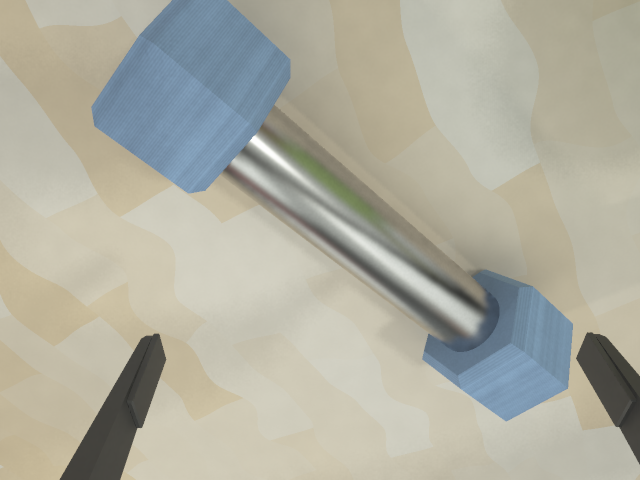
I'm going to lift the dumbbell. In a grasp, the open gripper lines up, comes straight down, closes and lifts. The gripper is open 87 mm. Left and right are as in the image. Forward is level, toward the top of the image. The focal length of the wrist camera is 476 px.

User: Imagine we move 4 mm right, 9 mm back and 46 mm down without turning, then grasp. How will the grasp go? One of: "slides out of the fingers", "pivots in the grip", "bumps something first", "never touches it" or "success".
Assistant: slides out of the fingers

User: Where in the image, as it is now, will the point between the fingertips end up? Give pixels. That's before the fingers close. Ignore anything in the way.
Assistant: [369, 250]

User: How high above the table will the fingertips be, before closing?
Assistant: 26 mm

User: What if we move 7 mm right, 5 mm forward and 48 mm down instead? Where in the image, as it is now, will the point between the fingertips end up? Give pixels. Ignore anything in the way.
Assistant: [383, 207]

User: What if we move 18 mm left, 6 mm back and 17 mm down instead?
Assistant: [290, 309]

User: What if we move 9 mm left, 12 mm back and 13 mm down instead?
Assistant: [327, 340]

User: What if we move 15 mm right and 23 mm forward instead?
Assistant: [463, 256]

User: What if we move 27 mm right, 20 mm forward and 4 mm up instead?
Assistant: [534, 282]

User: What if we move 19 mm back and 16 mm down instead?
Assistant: [361, 352]

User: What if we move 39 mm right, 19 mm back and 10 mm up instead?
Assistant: [550, 442]

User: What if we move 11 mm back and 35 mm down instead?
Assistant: [358, 281]
